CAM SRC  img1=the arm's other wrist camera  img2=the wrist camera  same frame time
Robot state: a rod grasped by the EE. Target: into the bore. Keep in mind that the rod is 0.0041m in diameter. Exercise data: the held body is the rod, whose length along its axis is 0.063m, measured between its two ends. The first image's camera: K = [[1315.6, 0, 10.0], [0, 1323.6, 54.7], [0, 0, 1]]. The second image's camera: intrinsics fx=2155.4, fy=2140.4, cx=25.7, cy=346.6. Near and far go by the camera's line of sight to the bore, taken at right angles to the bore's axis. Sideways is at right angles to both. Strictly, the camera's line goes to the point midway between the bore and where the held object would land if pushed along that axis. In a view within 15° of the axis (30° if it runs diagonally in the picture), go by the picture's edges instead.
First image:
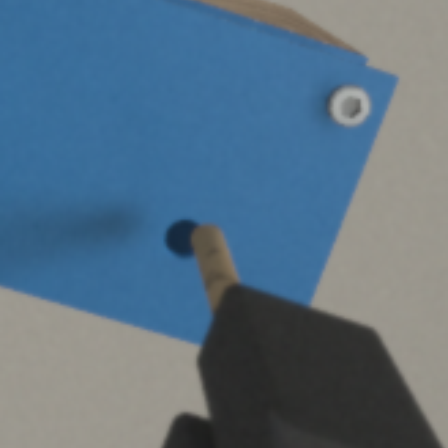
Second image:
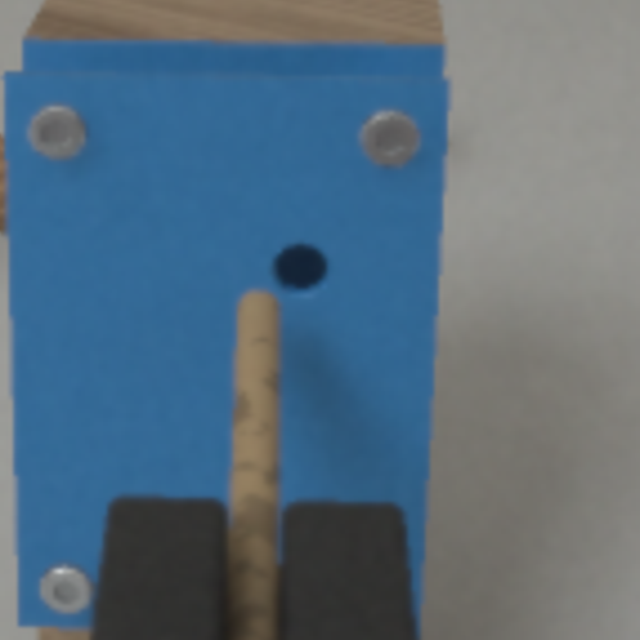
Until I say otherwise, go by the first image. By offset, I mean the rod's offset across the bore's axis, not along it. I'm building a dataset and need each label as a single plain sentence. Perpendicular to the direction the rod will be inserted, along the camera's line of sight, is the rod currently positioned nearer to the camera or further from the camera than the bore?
It is positioned nearer to the camera.

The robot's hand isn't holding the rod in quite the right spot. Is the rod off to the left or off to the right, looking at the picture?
It's off to the right.

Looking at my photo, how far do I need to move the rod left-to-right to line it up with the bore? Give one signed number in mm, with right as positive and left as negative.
-2.7 mm

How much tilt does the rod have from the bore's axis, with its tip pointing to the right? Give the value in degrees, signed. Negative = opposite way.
4.8

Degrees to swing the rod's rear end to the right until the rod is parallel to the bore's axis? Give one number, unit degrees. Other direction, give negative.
4.8
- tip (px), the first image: (207, 238)
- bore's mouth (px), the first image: (184, 239)
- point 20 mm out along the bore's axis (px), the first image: (215, 296)
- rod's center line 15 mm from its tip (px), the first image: (221, 282)
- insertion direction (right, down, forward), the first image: [-0.06, -0.20, 0.98]
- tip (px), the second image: (258, 307)
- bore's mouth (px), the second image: (300, 270)
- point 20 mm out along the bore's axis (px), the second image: (295, 346)
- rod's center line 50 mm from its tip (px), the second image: (253, 598)
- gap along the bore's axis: 9.9 mm
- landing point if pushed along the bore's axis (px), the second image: (263, 272)
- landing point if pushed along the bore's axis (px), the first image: (192, 213)
